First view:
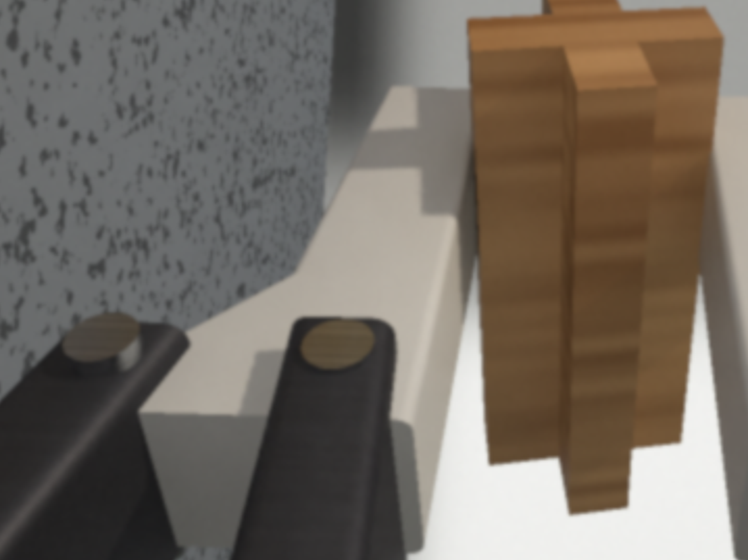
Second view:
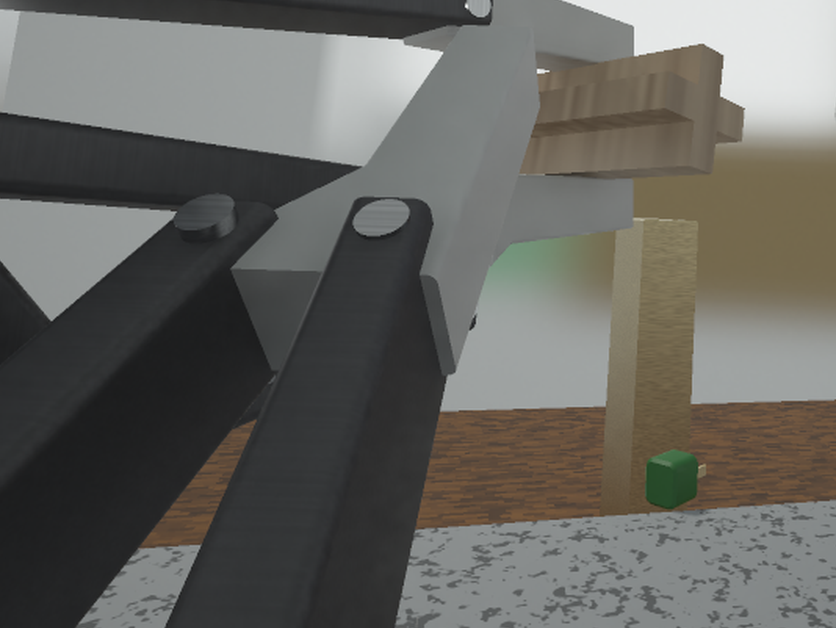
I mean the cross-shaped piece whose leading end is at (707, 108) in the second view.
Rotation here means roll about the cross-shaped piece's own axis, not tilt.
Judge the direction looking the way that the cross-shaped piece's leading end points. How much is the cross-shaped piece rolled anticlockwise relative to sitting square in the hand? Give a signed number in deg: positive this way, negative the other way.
11
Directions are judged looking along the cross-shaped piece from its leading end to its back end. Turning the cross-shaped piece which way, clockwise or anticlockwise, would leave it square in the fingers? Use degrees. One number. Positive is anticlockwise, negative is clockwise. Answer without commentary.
11
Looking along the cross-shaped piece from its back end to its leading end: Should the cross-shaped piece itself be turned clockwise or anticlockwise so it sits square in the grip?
clockwise
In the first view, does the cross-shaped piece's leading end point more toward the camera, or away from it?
away
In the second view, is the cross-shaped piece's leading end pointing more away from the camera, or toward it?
toward
